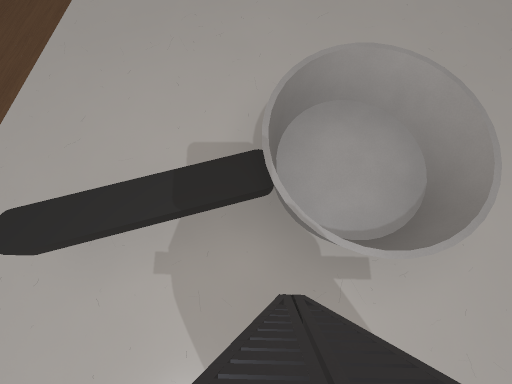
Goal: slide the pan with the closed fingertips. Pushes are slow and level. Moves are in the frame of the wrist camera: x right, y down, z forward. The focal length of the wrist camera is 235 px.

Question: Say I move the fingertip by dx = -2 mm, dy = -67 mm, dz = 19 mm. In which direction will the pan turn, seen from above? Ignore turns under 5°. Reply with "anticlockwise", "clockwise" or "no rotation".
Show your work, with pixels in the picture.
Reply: The push goes from [291, 305] to [281, 160].
In the picture, it goes mostly up.
The center of mass is at [339, 161]. Projected to the push's height, it's at [351, 147].
The push's line passes left of the center of mass.
Pushing up, left of the center of mass, turns it clockwise.
Answer: clockwise

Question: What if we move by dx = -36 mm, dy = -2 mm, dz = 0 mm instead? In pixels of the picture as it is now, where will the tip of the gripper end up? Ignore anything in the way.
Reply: [209, 301]

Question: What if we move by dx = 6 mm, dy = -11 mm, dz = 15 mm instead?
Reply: [298, 270]
